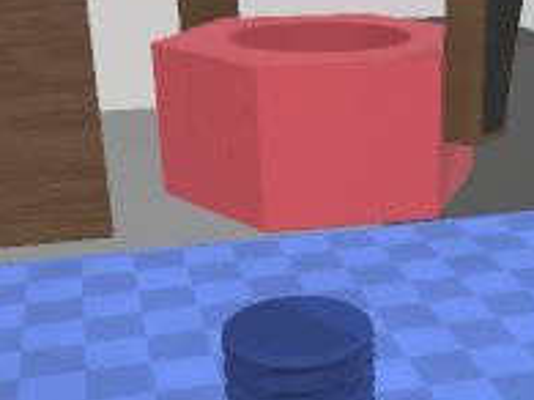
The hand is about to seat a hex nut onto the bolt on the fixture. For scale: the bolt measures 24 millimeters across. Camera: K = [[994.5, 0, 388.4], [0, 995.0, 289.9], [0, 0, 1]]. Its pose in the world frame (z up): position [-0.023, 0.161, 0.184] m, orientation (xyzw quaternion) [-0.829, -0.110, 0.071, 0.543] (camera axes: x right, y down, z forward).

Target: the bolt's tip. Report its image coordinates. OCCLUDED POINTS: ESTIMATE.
(297, 324)
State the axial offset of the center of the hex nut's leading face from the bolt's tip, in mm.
22.6 mm
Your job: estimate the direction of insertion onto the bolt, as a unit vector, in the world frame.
[0.00, 0.00, -1.00]
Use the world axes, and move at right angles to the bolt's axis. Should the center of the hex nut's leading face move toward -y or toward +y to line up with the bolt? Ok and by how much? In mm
-y, 0.9 mm
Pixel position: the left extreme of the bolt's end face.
(225, 326)
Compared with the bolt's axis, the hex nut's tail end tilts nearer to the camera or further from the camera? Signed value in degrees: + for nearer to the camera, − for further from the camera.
0
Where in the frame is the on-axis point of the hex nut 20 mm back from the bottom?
(320, 39)
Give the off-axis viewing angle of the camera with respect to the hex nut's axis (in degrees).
73 deg
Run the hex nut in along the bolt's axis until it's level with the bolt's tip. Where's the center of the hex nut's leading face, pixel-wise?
(327, 325)
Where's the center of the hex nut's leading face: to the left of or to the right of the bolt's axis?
right
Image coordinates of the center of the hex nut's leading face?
(323, 182)
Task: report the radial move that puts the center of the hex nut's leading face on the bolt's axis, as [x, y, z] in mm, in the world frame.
[-4.4, -0.9, 0.0]
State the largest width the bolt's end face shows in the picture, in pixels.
144 px
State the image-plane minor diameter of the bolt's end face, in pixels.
62 px
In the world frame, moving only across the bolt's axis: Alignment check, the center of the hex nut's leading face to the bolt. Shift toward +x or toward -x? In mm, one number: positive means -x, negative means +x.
4.4
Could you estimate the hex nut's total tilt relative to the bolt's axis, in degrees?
0 deg
